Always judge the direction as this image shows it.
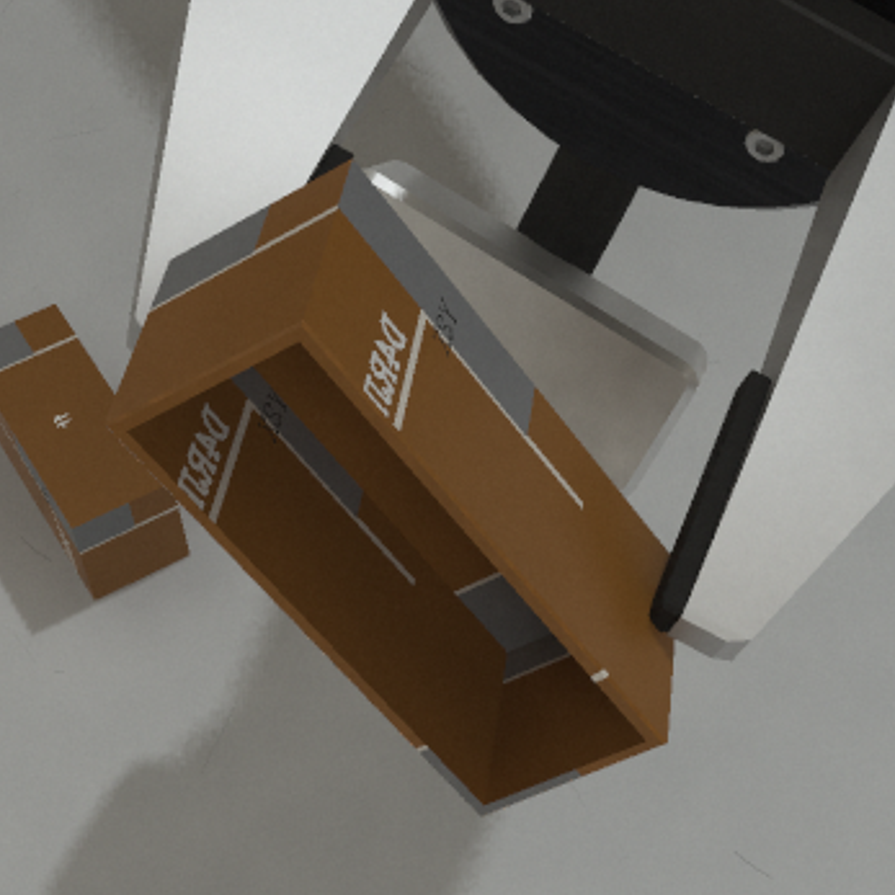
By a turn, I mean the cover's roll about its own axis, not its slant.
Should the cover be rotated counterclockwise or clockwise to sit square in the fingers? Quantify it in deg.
32° counterclockwise
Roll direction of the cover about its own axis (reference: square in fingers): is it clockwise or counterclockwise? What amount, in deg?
32° clockwise
